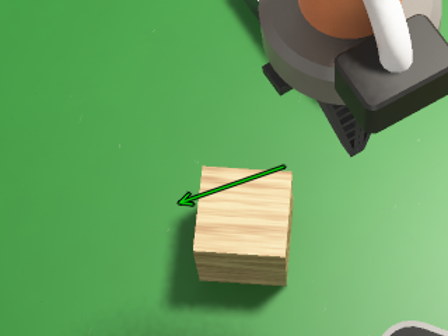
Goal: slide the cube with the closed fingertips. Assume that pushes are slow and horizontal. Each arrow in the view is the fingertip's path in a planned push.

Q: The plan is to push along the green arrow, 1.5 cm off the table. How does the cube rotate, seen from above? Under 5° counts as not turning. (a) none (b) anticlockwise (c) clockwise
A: b
